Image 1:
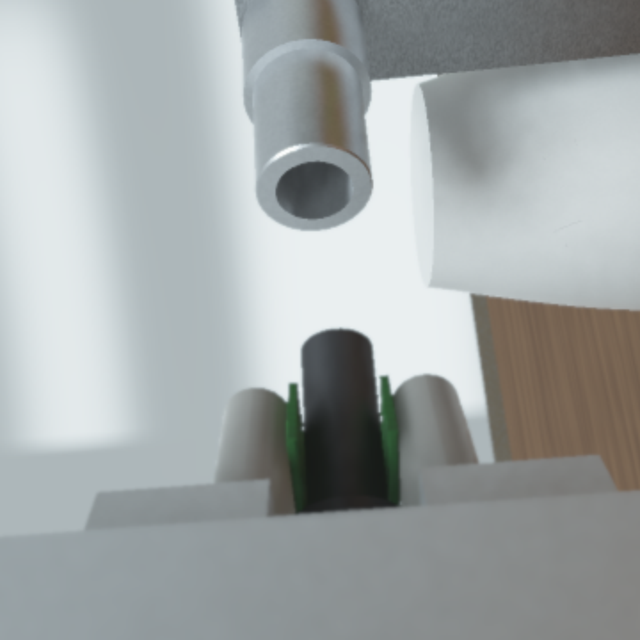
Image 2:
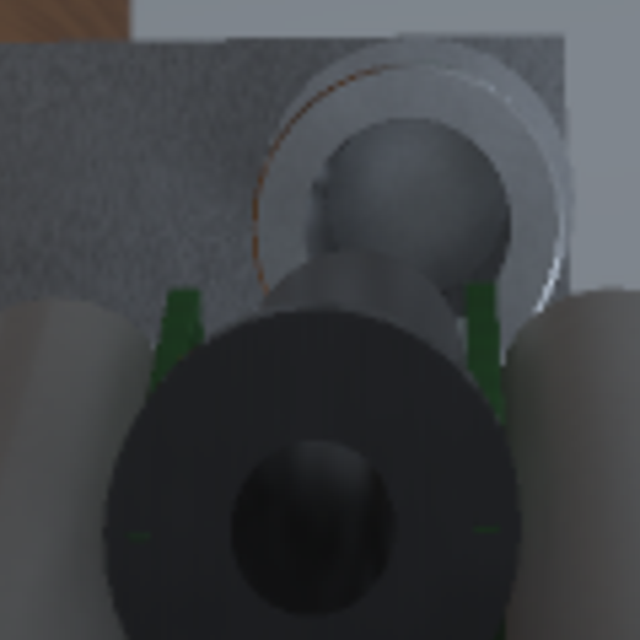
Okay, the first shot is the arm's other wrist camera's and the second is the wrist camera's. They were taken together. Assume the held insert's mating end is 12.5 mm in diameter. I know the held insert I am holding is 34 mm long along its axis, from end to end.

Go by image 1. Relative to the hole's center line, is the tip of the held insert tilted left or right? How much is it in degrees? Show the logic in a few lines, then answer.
Tip at (336, 350)
20 mm back along its center line: (344, 452)
If it were straight, that would be at (345, 455)
The difference has a component of 0.8 px left
At about 6.31 px/mm, that's 0.8 / 6.31 = 0.1 mm
Its rear end leans asin(0.1 / 20) = 0° that way
Answer: 0°

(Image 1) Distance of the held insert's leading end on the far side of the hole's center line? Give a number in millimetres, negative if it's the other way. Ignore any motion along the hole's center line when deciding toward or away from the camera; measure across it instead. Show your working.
Tip at (336, 350), hole at (314, 191)
Gap along the axis ≈ 40.9 mm
Pushed straight in, it lands at (322, 173)
Its miss has a component of 17.0 px closer to the camera
Scale that way ≈ 3.84 px/mm
Offset = 17.0 / 3.84 = 4.4 mm
Answer: -4.4

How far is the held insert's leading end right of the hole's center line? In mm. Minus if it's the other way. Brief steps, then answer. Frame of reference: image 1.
Tip at (336, 350), hole at (314, 191)
Gap along the axis ≈ 40.9 mm
Pushed straight in, it lands at (322, 173)
Its miss has a component of 9.5 px right
Scale that way ≈ 5.13 px/mm
Offset = 9.5 / 5.13 = 1.9 mm
Answer: 1.9

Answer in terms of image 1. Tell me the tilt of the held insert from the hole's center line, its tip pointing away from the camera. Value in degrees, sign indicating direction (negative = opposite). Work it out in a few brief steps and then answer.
Tip at (336, 350)
20 mm back along its center line: (344, 452)
If it were straight, that would be at (345, 455)
The difference has a component of 2.6 px closer to the camera
At about 2.84 px/mm, that's 2.6 / 2.84 = 0.9 mm
Its rear end leans asin(0.9 / 20) = 3° that way, so its tip points farther from the camera
Answer: 3
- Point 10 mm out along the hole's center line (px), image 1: (317, 230)
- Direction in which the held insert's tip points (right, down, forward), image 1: [-0.04, -0.87, 0.49]
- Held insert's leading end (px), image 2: (352, 366)
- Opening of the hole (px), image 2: (407, 224)
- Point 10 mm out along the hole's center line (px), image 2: (403, 236)
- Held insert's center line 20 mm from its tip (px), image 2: (332, 449)
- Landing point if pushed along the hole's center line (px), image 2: (382, 287)

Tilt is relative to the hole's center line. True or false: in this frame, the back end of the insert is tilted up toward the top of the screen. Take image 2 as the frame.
False

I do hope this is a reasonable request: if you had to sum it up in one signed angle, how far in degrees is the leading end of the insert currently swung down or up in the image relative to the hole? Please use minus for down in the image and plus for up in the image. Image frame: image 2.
+3°
